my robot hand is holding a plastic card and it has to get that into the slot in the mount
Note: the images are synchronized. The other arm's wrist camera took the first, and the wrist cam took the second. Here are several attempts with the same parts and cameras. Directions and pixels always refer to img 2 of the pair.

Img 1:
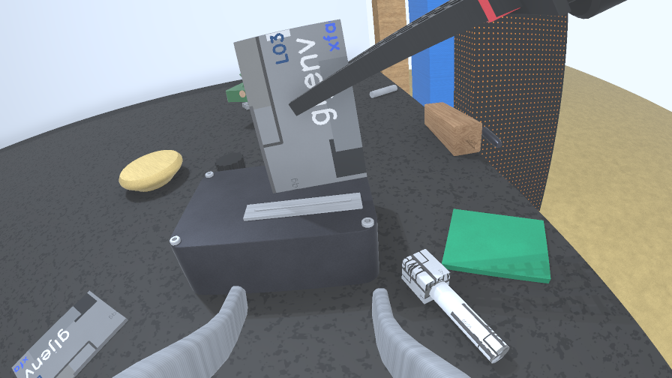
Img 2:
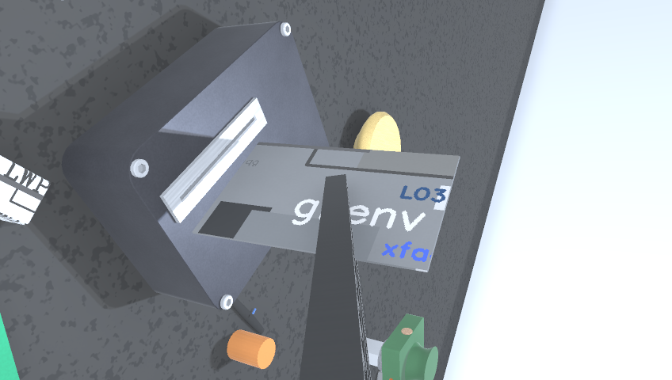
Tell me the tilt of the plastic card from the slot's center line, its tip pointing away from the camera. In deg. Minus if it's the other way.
-6

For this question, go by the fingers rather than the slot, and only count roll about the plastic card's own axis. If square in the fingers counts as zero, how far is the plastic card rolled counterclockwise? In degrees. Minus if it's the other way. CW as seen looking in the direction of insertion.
+8

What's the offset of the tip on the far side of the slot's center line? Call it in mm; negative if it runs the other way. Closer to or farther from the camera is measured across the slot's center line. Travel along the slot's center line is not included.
-4.6

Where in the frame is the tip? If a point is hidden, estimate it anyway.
(228, 183)

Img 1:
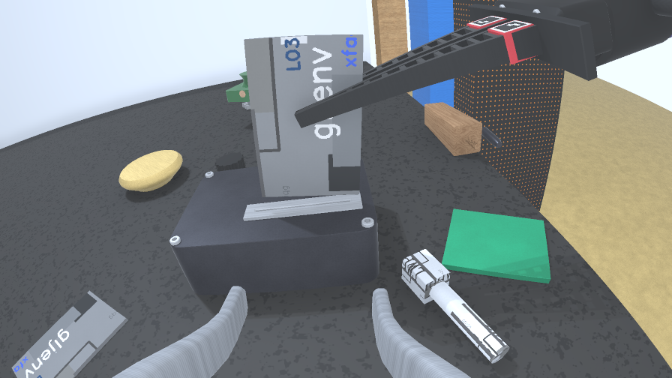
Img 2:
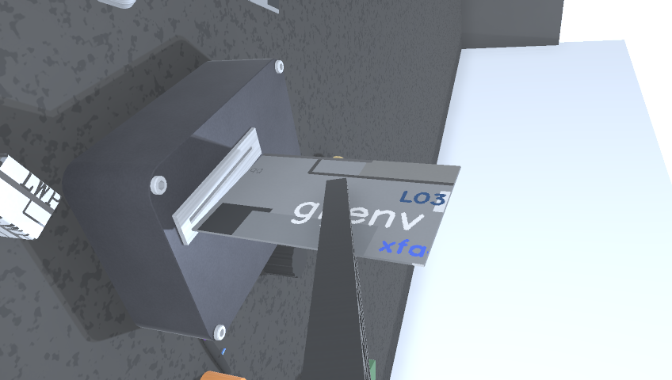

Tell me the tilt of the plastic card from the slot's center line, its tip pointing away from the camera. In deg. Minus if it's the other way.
+5

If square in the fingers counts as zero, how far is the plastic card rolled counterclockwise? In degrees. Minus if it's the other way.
0

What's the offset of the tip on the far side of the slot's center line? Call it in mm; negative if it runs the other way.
-4.7

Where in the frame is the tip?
(231, 188)

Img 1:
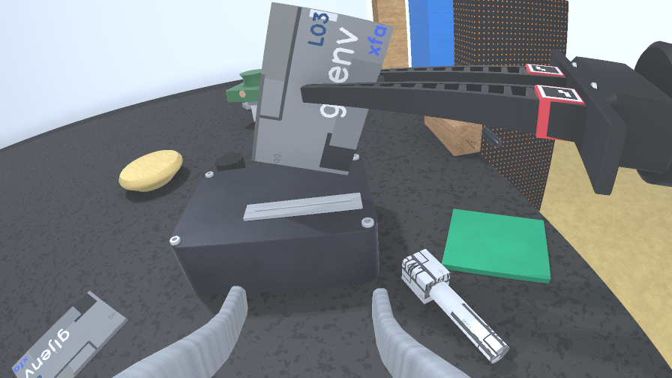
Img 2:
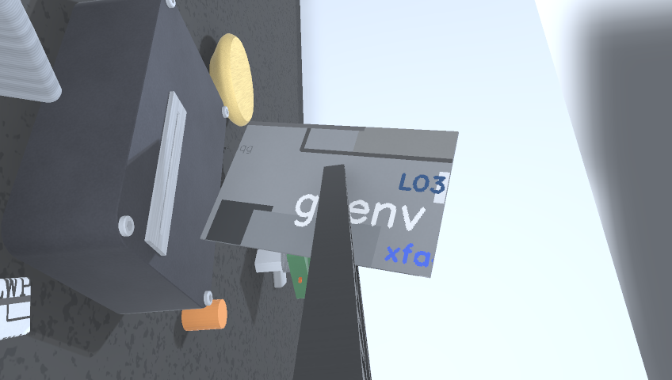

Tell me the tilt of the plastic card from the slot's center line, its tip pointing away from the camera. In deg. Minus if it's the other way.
+19

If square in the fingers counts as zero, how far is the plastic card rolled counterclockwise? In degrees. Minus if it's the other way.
+26

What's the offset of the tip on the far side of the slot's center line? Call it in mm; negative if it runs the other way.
+5.0

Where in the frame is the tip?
(226, 176)
